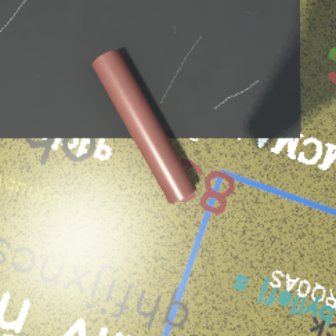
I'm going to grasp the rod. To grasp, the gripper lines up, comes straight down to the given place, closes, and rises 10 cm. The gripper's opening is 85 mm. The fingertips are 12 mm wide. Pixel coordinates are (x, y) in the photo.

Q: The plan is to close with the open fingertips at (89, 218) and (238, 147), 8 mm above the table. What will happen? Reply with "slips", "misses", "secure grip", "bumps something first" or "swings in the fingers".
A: secure grip
